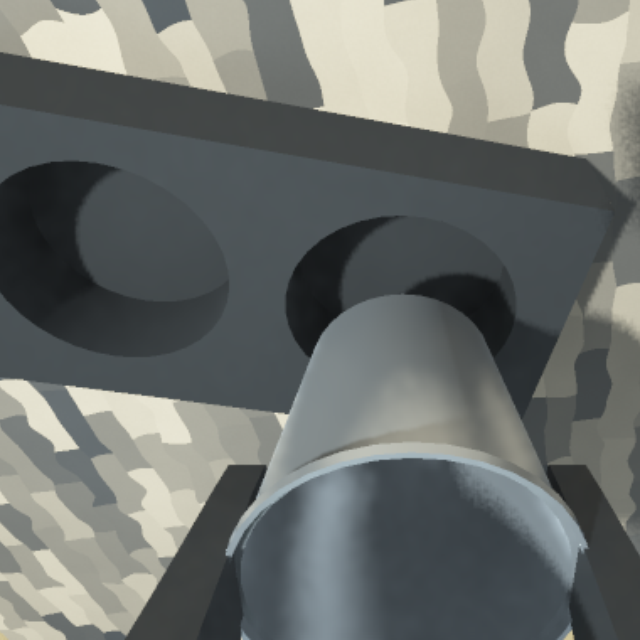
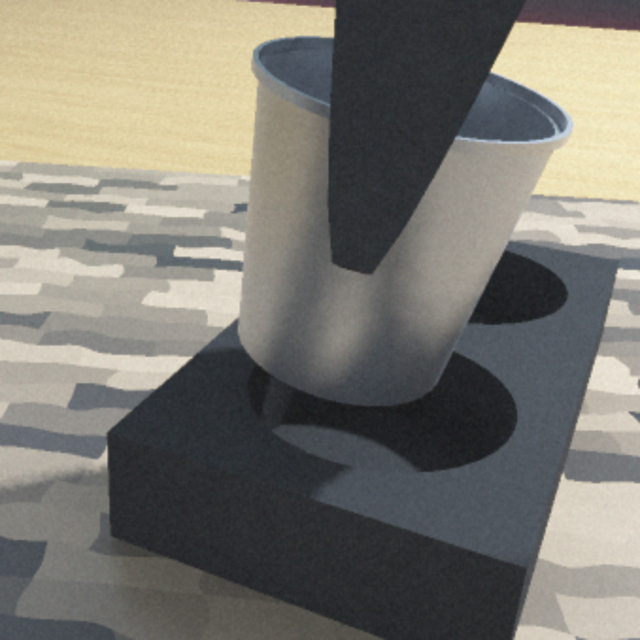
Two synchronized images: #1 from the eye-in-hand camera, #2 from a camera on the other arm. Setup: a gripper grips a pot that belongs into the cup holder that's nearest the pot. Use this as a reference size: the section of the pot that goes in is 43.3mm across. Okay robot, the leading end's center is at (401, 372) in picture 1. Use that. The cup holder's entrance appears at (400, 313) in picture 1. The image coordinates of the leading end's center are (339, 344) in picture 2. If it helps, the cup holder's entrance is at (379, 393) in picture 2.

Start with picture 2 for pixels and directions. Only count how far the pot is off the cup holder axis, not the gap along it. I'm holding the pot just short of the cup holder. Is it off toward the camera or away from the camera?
It's off away from the camera.

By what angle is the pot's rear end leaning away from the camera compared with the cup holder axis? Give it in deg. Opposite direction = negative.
-2

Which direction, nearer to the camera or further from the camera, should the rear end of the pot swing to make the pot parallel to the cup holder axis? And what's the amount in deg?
Further, 2°
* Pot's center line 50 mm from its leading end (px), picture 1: (406, 557)
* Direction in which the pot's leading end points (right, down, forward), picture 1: [-0.03, -0.42, 0.91]
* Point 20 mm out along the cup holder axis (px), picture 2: (389, 308)
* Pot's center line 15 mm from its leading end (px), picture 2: (356, 282)
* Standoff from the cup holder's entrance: 10.3 mm
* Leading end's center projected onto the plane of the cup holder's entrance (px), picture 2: (335, 386)
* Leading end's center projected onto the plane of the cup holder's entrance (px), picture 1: (401, 342)
